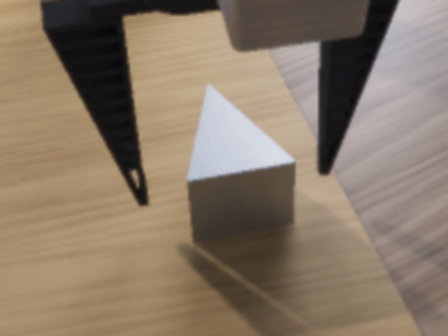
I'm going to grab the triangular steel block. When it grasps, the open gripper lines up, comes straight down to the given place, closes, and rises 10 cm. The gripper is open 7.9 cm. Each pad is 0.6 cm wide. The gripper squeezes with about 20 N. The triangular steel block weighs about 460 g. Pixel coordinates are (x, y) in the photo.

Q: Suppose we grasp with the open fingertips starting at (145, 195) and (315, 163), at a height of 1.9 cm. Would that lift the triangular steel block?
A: Yes.
